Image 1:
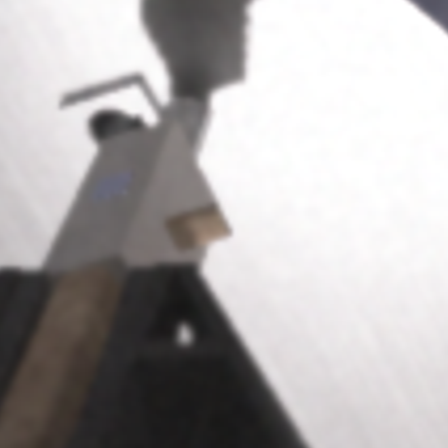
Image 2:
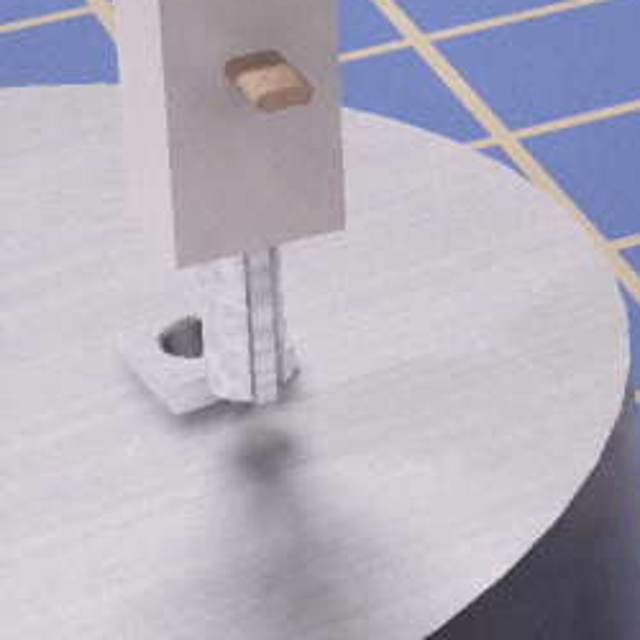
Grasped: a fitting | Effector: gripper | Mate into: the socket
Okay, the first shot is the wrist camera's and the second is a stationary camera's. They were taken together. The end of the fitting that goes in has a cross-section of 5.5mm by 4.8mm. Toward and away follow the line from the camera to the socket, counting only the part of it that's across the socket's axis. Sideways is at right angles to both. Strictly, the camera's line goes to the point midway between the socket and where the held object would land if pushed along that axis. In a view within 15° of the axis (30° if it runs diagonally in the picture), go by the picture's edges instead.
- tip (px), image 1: [184, 116]
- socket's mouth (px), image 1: [113, 130]
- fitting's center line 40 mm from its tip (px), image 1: [80, 382]
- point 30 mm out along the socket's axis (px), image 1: [22, 337]
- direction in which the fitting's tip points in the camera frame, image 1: [0.02, -0.44, 0.90]
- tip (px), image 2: [246, 381]
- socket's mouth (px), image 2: [204, 334]
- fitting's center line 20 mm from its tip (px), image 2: [229, 79]
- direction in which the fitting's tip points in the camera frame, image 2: [-0.05, 0.90, 0.44]
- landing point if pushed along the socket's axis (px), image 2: [248, 389]
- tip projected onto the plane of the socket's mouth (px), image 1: [186, 112]

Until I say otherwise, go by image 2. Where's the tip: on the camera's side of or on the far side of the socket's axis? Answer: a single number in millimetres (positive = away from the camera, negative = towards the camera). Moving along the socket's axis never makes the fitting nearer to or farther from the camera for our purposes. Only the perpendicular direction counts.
-7.7

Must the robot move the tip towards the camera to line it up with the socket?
no

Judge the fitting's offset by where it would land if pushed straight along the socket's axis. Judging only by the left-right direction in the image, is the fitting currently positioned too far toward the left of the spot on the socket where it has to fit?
No

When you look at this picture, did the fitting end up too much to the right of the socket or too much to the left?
right

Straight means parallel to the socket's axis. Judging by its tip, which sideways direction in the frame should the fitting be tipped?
Right

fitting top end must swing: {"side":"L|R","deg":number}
{"side":"L","deg":5}
